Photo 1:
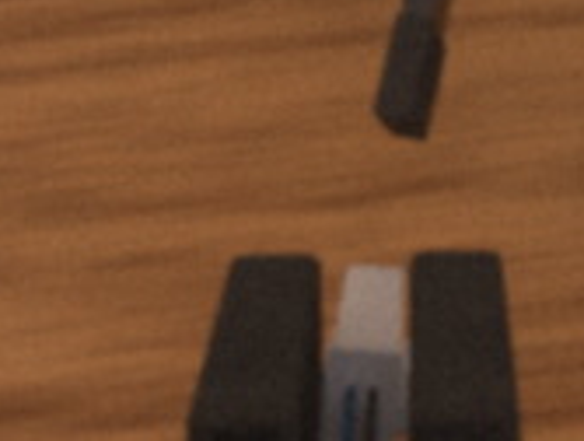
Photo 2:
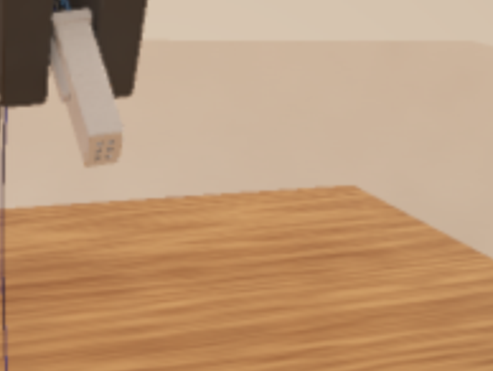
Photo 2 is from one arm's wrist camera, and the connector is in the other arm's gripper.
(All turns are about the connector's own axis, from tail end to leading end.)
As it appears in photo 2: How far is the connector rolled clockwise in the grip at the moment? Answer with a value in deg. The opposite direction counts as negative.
-5
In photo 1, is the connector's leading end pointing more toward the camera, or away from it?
Away
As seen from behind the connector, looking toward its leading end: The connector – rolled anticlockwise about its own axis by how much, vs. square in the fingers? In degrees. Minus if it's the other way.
-5
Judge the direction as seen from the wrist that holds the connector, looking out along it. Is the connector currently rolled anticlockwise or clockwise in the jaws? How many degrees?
Clockwise, 5°
